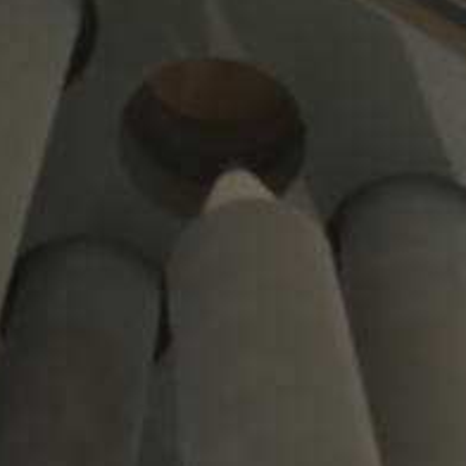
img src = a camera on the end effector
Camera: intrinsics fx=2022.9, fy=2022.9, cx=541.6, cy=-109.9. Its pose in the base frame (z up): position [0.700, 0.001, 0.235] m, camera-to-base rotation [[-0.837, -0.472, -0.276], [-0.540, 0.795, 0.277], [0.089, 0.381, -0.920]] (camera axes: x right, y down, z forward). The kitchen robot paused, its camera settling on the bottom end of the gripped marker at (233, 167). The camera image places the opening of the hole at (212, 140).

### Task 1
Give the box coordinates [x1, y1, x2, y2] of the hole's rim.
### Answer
[117, 57, 306, 221]
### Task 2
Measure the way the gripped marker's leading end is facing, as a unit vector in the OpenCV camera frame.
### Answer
[-0.21, -0.34, 0.91]
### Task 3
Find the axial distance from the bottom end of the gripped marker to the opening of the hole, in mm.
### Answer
7 mm
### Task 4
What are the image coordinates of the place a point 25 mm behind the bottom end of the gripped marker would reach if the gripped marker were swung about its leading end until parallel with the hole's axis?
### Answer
(220, 294)
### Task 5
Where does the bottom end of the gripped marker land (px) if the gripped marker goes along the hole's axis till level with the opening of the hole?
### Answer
(236, 136)
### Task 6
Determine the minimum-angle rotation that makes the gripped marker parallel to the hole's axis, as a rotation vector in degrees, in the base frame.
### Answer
[-6, 5, 0]
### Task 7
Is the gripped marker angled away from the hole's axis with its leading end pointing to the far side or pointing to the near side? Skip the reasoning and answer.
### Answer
far side
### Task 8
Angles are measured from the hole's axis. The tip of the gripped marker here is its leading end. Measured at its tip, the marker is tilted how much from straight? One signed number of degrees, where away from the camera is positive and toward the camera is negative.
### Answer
+3°
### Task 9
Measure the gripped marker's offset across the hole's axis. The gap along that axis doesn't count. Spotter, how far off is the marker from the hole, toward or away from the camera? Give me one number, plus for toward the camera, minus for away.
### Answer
+1 mm
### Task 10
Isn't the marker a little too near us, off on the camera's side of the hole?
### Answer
Yes
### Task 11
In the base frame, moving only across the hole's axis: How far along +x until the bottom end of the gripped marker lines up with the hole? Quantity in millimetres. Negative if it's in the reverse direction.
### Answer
2
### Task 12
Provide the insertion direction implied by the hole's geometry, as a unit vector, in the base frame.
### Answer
[0.00, 0.00, -1.00]
